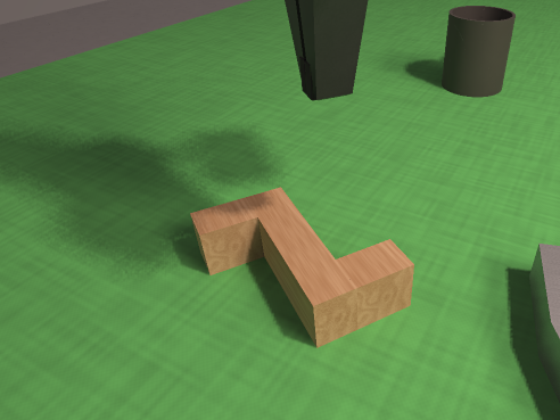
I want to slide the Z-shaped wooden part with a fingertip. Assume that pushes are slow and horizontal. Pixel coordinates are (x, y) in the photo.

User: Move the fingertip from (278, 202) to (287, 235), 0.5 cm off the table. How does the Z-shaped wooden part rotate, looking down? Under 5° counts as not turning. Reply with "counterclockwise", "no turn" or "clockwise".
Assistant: no turn
